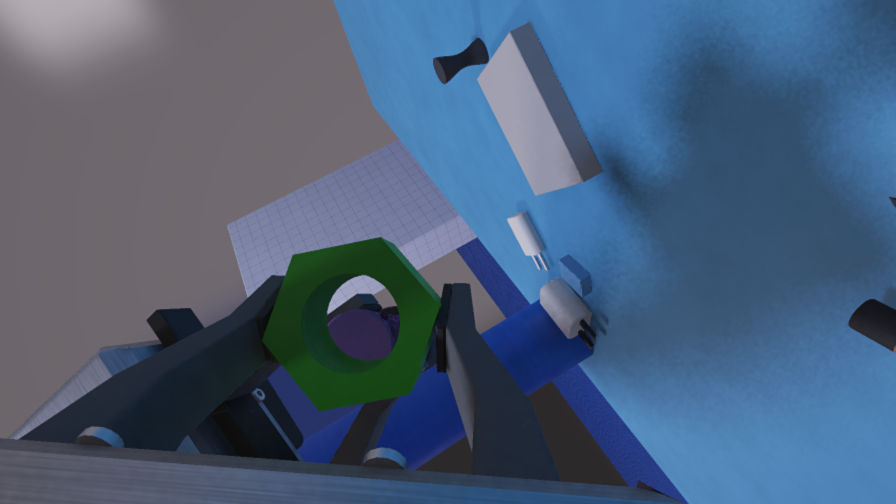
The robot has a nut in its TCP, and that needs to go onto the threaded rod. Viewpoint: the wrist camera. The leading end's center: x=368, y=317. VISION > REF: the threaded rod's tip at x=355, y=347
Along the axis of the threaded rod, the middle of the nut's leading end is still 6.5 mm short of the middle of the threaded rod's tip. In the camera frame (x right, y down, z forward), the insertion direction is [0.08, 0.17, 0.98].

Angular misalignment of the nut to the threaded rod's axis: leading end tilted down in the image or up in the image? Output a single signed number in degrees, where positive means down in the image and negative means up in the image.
-6
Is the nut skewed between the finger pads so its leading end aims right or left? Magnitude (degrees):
left, 2°
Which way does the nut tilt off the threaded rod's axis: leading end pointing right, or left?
left
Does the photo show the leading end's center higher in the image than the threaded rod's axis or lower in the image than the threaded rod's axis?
higher
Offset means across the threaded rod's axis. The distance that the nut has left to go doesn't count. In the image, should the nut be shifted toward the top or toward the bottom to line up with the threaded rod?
Toward the bottom
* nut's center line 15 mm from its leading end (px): x=352, y=322
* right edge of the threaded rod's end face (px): x=391, y=347
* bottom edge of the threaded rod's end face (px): x=354, y=385
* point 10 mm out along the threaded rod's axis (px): x=343, y=349
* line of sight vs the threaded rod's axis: 16°
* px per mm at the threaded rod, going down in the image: 4.1
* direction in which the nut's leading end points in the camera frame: [0.05, 0.07, 1.00]
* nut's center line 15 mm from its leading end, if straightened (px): x=350, y=314
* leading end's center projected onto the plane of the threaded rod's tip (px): x=375, y=318
